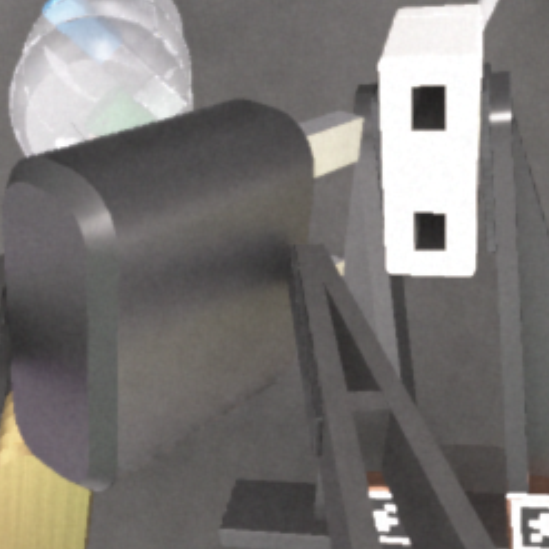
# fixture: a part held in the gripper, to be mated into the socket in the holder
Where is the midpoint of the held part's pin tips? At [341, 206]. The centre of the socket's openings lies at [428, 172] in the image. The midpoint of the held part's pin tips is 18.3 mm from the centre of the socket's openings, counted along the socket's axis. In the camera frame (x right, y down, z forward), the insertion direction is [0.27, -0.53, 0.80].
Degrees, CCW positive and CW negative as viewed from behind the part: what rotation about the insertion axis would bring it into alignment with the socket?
7°
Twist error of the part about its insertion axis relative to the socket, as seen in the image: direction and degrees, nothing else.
clockwise 7°
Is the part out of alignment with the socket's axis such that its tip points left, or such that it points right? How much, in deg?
27 degrees right
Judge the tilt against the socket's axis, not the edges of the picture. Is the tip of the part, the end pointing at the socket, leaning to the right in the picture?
Yes
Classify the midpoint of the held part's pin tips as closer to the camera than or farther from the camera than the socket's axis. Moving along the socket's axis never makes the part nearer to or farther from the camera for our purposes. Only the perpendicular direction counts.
closer
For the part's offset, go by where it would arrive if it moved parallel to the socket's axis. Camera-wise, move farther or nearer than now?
Farther
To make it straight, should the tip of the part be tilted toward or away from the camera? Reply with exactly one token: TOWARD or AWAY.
TOWARD
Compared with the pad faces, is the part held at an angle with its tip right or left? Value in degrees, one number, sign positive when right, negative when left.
43
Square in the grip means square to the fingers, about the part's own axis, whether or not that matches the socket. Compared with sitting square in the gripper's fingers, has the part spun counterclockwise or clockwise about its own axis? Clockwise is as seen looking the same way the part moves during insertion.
clockwise
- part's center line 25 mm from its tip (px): [229, 257]
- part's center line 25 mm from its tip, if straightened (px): [311, 302]
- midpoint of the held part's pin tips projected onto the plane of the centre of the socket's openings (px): [358, 152]
